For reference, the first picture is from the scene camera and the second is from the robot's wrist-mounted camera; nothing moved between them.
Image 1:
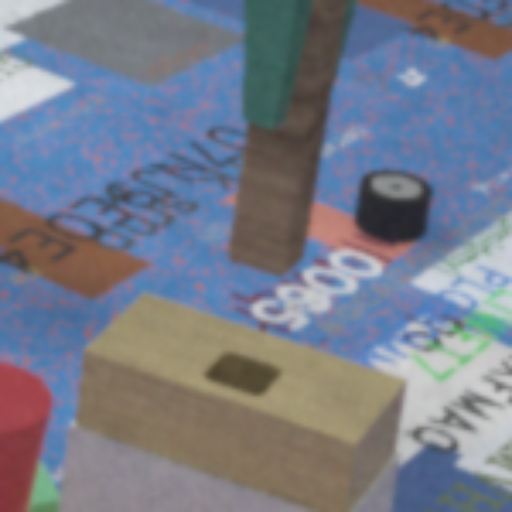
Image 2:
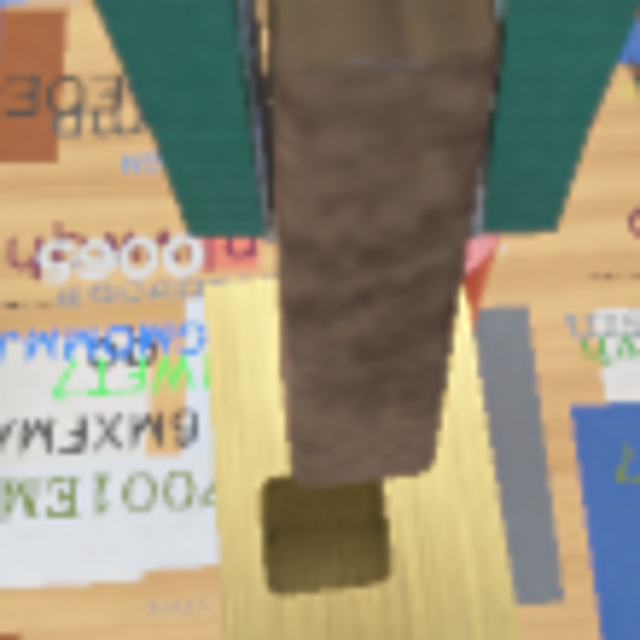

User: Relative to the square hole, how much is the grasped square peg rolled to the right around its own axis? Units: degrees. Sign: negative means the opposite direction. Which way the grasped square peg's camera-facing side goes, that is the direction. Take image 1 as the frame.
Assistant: 0.5
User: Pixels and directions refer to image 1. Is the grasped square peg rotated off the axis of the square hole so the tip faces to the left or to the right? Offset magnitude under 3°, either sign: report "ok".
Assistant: ok
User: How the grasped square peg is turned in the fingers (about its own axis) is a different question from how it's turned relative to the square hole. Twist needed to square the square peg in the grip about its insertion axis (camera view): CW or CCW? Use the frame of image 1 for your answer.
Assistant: CW
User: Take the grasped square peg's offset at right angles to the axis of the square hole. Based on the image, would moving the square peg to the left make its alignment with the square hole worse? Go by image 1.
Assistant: No
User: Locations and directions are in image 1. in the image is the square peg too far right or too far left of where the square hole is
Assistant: too far right
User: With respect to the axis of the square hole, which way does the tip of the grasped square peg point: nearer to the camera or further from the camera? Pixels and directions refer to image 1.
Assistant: nearer
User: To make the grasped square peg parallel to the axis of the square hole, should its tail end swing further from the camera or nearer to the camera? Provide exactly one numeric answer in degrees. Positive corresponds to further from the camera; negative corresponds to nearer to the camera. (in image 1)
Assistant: -2.0
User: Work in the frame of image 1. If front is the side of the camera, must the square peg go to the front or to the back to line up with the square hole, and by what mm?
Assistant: To the front, 4.1 mm.
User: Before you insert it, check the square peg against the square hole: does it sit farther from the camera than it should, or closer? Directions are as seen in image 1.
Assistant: Farther
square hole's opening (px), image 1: [243, 373]
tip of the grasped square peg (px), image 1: [265, 257]
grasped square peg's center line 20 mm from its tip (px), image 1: [278, 180]
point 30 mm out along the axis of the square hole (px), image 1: [259, 261]
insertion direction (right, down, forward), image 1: [-0.10, 0.91, 0.40]
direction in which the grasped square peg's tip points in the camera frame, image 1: [-0.11, 0.92, 0.37]
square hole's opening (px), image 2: [325, 529]
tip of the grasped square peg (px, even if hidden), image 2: [357, 416]
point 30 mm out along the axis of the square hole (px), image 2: [315, 418]
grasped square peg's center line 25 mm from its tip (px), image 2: [363, 293]
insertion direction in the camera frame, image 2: [-0.04, 0.55, 0.84]
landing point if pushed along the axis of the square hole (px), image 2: [360, 524]
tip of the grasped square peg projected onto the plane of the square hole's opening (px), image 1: [249, 365]
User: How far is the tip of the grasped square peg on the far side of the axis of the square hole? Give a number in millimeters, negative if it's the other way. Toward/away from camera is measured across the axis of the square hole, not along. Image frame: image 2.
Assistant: 0.3
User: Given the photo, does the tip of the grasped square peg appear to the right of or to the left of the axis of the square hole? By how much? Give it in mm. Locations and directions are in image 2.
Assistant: 4.3 mm right
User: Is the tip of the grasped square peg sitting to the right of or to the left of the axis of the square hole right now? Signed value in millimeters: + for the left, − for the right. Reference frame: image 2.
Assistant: -4.3
